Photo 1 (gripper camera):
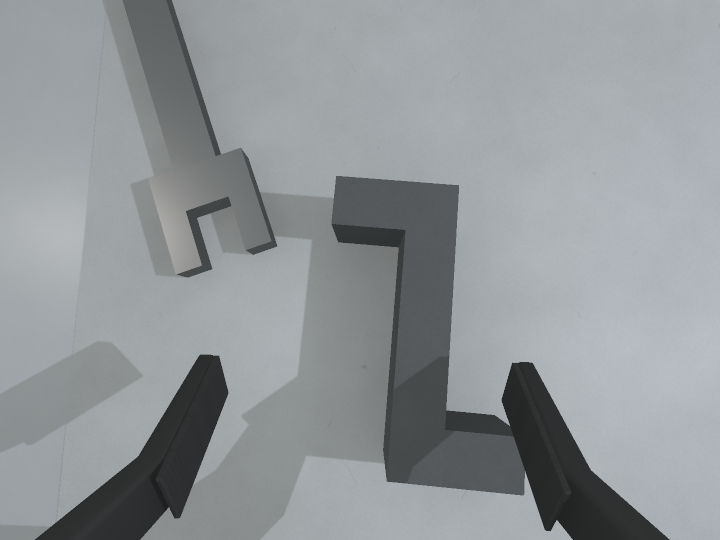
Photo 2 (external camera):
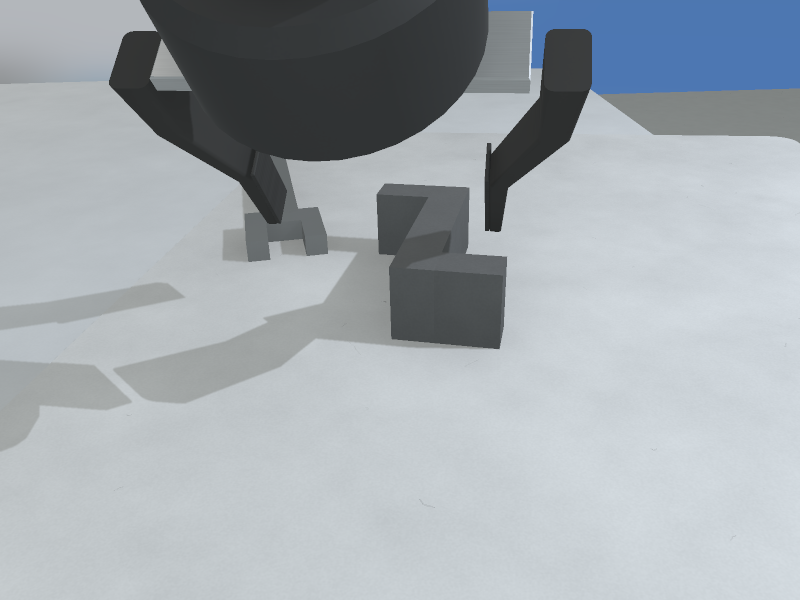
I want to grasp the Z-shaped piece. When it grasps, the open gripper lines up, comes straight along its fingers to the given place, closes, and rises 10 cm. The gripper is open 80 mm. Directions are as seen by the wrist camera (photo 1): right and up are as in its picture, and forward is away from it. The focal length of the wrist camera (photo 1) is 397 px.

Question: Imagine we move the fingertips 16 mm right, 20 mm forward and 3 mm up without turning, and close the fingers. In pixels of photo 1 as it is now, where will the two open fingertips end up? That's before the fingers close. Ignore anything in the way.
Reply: (291, 349) and (532, 354)

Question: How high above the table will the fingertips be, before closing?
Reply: 20 mm

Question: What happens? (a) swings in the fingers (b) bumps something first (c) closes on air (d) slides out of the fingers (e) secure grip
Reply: e

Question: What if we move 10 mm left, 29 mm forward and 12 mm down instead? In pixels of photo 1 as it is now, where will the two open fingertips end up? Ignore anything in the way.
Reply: (223, 386) and (447, 391)

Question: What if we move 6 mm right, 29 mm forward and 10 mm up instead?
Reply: (268, 326) and (492, 331)

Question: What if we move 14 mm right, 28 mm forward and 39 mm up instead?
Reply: (289, 244) and (516, 248)

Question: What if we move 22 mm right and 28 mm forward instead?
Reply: (314, 353) and (539, 358)

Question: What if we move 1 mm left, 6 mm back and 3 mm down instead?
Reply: (212, 391) and (508, 399)

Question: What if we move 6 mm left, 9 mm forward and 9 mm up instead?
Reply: (215, 339) and (476, 345)
